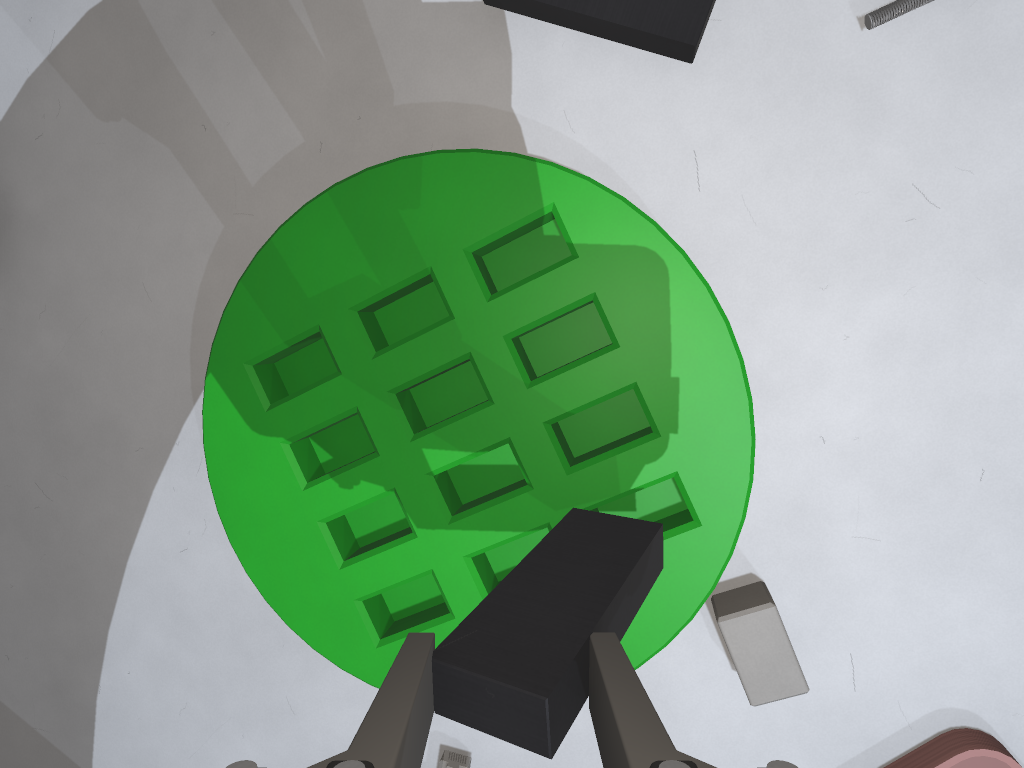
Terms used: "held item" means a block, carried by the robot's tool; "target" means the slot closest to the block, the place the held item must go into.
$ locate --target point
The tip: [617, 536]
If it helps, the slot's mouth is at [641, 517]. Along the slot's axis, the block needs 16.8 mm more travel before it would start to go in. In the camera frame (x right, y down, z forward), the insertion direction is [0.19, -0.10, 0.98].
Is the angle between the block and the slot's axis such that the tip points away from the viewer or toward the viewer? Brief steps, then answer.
Tip at [617, 536]
50 mm back along its center line: [547, 628]
If it were straight, that would be at [611, 606]
The difference has a component of 34.1 px away from the viewer
At about 3.93 px/mm, that's 34.1 / 3.93 = 8.7 mm
Its back end leans asin(8.7 / 50) = 10° that way, so its tip points toward the viewer
Answer: Toward

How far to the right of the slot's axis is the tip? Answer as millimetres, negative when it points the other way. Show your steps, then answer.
Tip at [617, 536], slot at [641, 517]
Gap along the axis ≈ 16.8 mm
Pushed straight in, it lands at [619, 519]
Its miss has a component of 22.2 px to the left
Scale that way ≈ 3.0 px/mm
Offset = 22.2 / 3.0 = 7.4 mm
Answer: -7.4

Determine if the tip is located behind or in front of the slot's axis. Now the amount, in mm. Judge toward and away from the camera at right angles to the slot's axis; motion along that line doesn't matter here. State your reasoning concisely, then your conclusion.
Tip at [617, 536], slot at [641, 517]
Gap along the axis ≈ 16.8 mm
Pushed straight in, it lands at [619, 519]
Its miss has a component of 4.2 px away from the viewer
Scale that way ≈ 2.87 px/mm
Offset = 4.2 / 2.87 = 1.5 mm
Answer: Behind, 1.5 mm

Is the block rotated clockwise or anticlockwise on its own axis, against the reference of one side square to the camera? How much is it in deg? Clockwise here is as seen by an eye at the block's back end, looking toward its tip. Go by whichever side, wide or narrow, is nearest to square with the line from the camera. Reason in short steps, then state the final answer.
Across its tip, its midline runs from [574, 527] to [663, 545]
Square to the camera, that would run from [580, 506] to [656, 567]
So it's rolled about 33° anticlockwise
Answer: Anticlockwise, 33°

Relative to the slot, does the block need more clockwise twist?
No.

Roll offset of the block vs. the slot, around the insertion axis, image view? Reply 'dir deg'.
cw 25

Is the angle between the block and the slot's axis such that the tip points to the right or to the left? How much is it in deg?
Right, 18°

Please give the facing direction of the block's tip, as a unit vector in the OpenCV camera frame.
[0.49, -0.26, 0.83]

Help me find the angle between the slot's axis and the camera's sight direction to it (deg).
17°

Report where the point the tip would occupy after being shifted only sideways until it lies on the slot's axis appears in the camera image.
[641, 533]
